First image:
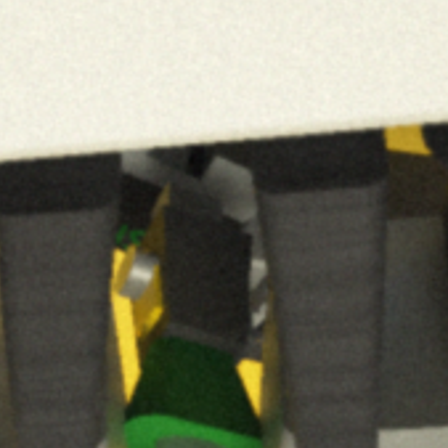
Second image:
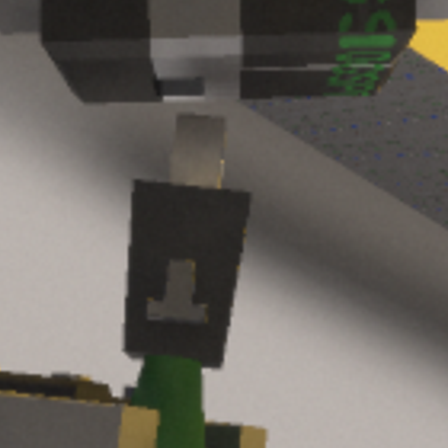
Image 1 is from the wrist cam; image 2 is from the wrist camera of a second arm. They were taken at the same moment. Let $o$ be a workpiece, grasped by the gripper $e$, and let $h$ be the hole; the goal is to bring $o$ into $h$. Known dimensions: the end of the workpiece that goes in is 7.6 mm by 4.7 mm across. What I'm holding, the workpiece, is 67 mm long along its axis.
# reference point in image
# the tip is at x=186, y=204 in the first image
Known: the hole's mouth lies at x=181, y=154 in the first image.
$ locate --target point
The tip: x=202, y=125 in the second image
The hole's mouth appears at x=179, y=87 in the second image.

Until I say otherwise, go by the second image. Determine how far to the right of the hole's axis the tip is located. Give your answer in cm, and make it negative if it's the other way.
0.2
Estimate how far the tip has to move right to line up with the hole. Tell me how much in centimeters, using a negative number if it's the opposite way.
-0.2
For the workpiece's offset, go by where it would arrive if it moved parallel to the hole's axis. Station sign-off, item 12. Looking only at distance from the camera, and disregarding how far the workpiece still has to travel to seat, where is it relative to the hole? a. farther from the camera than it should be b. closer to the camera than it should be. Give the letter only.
b
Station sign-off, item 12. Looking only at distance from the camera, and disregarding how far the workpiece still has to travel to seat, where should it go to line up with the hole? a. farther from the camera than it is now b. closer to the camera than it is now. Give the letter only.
a
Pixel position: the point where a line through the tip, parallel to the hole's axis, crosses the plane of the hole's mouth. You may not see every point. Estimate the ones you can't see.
x=201, y=81
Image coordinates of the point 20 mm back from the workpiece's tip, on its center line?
x=178, y=328
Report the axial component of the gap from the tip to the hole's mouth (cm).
0.4 cm
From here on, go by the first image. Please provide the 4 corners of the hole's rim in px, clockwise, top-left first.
x=161, y=126, x=218, y=152, x=200, y=180, x=144, y=155
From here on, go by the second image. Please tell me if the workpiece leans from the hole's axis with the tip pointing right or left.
right
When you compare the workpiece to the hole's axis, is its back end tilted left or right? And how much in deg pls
left, 8 degrees
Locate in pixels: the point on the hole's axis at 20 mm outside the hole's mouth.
x=182, y=286
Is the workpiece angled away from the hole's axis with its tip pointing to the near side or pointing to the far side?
far side
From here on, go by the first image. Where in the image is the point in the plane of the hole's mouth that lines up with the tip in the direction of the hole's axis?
x=190, y=174
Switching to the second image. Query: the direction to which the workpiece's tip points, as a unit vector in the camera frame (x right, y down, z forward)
[0.12, -0.98, 0.18]
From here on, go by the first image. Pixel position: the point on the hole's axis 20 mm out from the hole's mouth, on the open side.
x=163, y=295
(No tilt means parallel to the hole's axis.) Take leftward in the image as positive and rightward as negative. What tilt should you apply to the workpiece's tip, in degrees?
-7°
